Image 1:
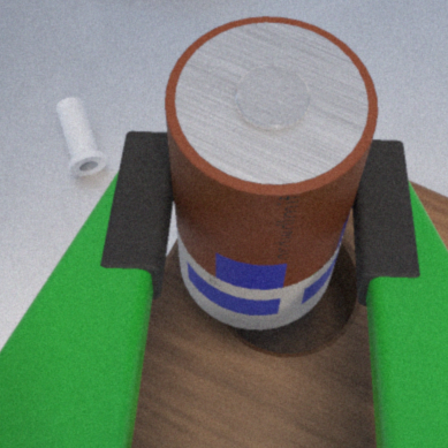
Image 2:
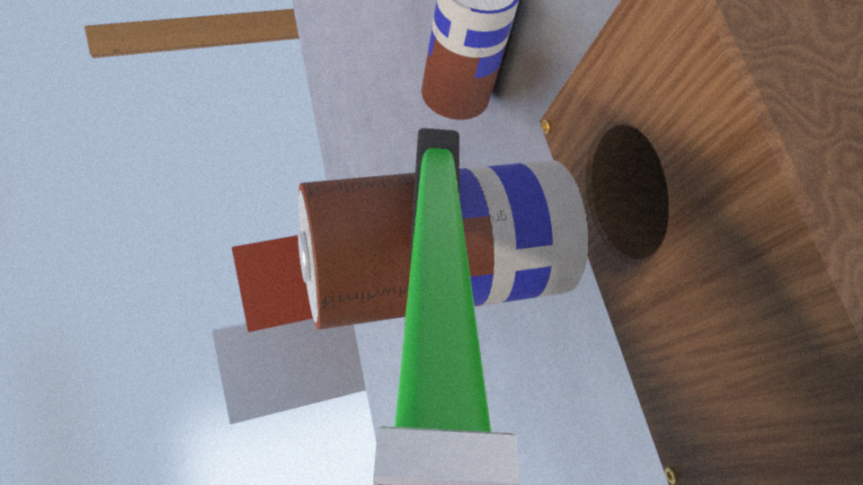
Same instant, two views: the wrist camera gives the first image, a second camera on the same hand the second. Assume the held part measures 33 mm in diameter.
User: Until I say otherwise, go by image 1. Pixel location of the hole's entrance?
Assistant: (287,281)
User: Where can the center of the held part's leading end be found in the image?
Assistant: (256,257)
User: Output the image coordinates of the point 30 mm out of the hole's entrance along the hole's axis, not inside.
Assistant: (293,235)
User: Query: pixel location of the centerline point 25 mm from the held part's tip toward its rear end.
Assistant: (261,204)
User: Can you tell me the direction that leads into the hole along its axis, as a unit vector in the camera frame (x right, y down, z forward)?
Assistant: [-0.03, 0.41, 0.91]
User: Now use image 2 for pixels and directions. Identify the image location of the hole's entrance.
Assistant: (623,193)
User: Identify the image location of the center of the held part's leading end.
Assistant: (556,226)
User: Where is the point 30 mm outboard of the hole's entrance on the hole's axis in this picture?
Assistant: (512,214)
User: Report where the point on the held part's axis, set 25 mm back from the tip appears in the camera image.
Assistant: (460,238)
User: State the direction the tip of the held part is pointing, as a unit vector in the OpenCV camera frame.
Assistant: [0.96, -0.11, 0.27]
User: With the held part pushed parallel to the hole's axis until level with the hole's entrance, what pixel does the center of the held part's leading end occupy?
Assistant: (615,215)
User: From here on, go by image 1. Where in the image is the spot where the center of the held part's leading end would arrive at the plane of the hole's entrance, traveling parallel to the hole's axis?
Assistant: (256,281)
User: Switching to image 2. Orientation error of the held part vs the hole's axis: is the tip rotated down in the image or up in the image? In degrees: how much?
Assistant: 4° down
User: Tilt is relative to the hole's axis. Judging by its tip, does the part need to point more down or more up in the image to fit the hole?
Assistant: up
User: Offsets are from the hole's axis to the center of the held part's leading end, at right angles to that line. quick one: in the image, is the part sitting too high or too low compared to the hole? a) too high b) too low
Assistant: b
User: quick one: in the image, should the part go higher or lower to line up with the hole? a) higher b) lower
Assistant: a
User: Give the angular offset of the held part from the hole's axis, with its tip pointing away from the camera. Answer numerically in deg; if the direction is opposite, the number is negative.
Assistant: -1
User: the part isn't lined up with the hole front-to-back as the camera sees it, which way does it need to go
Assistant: forward, toward the camera
